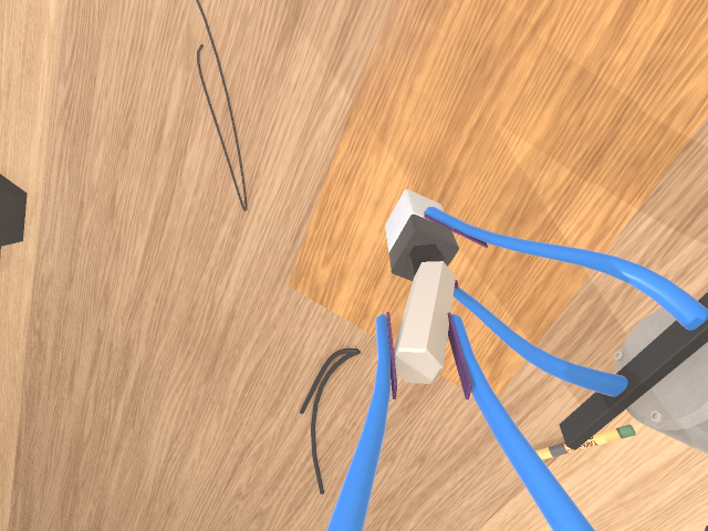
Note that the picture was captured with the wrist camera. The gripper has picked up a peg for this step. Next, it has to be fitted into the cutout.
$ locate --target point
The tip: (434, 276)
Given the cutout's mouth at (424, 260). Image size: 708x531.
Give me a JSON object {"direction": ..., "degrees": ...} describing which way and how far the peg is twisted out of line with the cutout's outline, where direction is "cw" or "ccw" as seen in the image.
{"direction": "ccw", "degrees": 6.7}
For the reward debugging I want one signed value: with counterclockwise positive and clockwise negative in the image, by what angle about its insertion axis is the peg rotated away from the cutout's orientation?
6.7°
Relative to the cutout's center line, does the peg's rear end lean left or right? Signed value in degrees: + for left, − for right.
15.0
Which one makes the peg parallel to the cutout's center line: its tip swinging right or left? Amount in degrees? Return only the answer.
Left, 15.0°
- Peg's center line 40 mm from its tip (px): (418, 352)
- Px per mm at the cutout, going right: 2.6
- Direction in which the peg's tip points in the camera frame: [0.27, -0.52, 0.81]
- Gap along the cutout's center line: 11.3 mm
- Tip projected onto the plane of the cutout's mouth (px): (429, 259)
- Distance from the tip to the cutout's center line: 2.0 mm
